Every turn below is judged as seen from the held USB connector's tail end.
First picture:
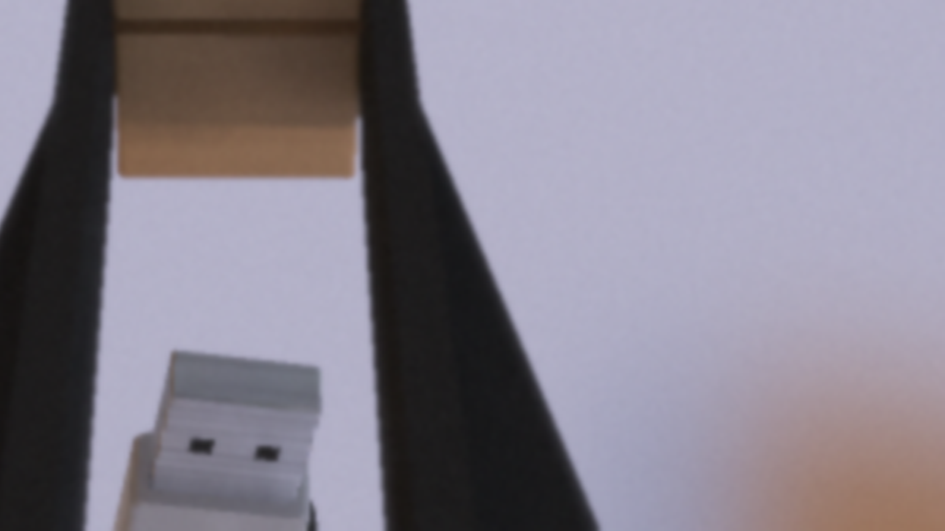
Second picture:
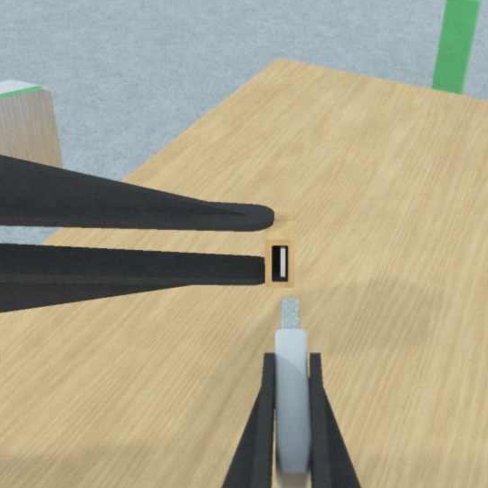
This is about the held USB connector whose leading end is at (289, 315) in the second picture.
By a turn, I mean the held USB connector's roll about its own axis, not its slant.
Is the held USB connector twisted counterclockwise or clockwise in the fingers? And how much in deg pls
0°
